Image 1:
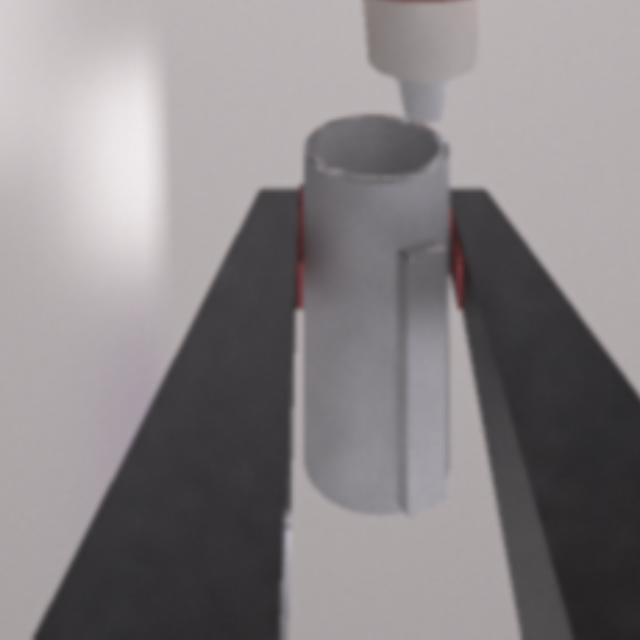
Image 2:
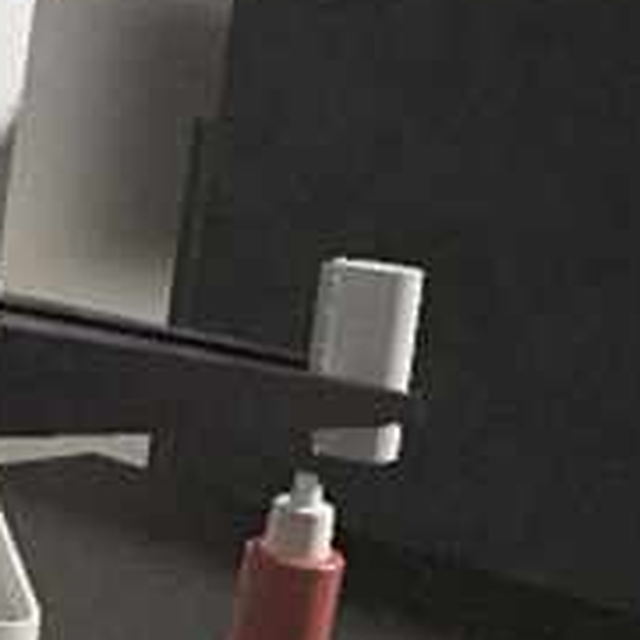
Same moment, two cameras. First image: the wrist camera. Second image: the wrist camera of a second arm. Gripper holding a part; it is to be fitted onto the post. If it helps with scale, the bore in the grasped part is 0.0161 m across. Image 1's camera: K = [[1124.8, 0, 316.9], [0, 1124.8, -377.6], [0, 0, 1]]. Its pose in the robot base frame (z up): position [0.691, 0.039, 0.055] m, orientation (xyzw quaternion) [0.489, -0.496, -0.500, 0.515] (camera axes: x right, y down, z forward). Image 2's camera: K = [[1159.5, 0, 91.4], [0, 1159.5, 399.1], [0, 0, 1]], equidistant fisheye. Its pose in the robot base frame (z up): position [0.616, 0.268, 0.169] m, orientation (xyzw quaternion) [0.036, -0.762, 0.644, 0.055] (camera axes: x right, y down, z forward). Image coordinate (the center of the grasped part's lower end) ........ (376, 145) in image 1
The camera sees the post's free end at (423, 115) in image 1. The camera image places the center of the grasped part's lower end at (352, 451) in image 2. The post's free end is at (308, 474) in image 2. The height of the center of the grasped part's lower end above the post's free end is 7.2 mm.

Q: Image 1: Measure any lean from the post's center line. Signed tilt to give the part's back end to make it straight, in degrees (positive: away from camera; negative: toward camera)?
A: +2°
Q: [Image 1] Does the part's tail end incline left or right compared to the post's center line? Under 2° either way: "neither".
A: neither
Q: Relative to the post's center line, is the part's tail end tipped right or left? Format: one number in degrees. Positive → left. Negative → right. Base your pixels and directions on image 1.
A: 1
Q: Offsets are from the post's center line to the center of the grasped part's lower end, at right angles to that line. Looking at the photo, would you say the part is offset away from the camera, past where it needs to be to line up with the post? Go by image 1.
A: Yes
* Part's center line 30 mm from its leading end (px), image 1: (376, 380)
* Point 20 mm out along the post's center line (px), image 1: (426, 278)
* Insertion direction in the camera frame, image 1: [-0.02, -1.00, -0.03]
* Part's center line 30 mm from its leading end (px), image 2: (372, 312)
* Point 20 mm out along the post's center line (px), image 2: (323, 384)
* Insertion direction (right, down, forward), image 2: [-0.13, 0.98, 0.16]
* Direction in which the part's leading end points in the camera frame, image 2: [-0.10, 0.98, 0.19]
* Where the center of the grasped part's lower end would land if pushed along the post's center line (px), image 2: (347, 484)
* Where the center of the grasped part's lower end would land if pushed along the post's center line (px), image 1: (374, 89)
